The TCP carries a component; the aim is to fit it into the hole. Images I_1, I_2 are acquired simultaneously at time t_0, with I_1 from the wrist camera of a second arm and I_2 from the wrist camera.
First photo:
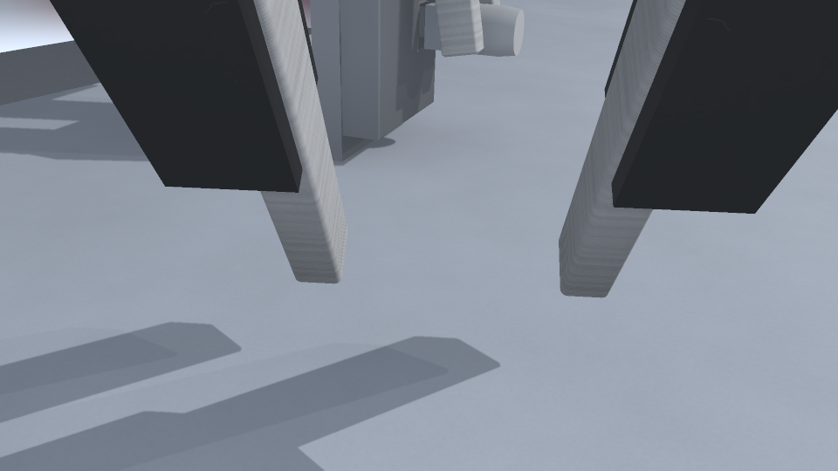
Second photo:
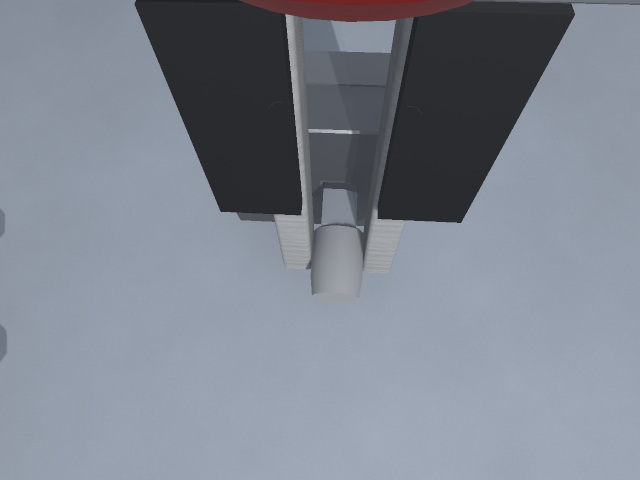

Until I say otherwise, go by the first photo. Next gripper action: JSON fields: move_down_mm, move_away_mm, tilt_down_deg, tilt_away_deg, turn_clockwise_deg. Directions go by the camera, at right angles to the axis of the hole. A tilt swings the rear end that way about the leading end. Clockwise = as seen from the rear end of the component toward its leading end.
{"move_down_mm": 0.0, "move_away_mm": 0.0, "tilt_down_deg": 0, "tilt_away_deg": 0, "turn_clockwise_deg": 0}
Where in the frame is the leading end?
[429, 25]
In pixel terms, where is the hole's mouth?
[424, 24]
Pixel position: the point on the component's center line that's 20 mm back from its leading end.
[483, 29]
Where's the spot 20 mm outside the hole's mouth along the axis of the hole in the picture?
[478, 29]
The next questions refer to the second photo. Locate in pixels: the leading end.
[340, 198]
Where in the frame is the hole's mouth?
[340, 192]
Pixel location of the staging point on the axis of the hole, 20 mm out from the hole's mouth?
[337, 251]
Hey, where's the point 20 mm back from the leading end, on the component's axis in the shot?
[337, 257]
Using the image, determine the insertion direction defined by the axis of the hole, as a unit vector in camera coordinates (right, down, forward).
[0.06, -0.95, 0.30]
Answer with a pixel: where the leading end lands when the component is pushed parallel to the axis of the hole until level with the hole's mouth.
[340, 192]
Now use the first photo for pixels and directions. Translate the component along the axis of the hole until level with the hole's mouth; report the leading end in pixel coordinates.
[424, 24]
